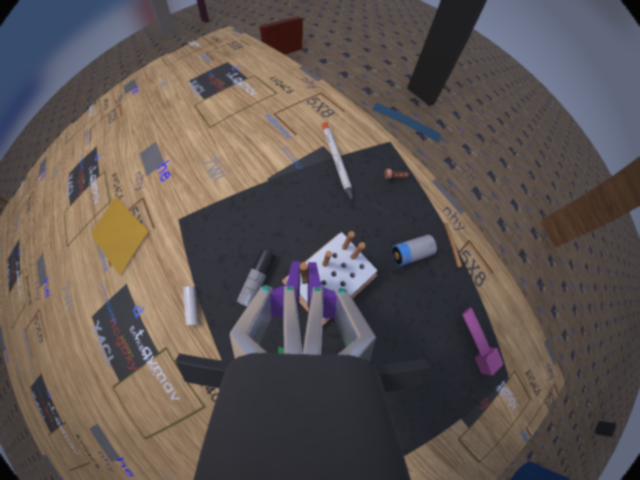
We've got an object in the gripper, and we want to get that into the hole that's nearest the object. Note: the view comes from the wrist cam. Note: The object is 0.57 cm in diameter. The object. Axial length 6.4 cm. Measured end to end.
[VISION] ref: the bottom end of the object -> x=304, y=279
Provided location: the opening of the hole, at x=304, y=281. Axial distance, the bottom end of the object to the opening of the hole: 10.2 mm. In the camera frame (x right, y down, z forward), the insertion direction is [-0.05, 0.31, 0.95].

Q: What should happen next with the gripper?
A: It's lined up and straight, so guide it straight in.
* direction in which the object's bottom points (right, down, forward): [-0.05, 0.31, 0.95]
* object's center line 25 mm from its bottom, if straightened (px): x=304, y=275
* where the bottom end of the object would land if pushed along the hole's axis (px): x=304, y=281
